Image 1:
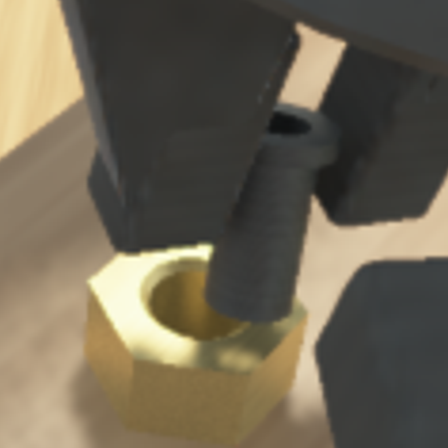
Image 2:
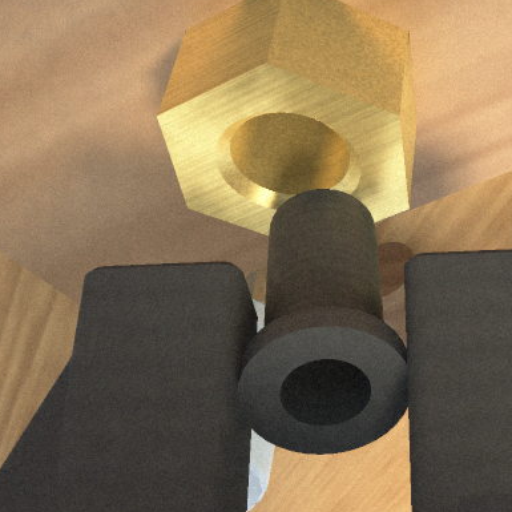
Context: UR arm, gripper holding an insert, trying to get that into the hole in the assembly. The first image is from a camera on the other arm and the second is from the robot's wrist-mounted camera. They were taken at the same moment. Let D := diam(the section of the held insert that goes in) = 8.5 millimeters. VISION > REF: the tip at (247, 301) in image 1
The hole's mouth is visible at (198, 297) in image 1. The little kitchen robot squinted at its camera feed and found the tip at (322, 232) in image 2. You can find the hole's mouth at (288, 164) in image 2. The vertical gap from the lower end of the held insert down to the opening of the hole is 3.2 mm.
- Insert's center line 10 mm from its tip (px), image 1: (264, 205)
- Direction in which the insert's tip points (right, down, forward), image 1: [-0.08, 0.92, 0.38]
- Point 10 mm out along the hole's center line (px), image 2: (268, 264)
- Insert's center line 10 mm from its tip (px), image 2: (324, 312)
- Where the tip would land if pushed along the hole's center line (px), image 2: (327, 203)
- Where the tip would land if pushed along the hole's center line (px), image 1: (243, 324)
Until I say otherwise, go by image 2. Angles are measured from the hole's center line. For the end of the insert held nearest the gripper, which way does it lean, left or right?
right
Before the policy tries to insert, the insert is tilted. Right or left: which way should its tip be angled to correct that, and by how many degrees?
Right, 5 degrees
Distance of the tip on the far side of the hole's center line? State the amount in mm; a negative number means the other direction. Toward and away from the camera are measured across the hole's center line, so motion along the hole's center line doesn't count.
+3.9
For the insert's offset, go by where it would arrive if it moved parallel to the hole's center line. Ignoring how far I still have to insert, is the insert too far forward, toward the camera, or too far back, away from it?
It's too far back.
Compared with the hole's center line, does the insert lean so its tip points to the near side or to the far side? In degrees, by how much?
16 deg to the far side
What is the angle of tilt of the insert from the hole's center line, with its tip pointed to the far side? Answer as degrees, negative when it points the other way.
+16
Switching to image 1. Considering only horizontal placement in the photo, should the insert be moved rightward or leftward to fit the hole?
It should be moved leftward.
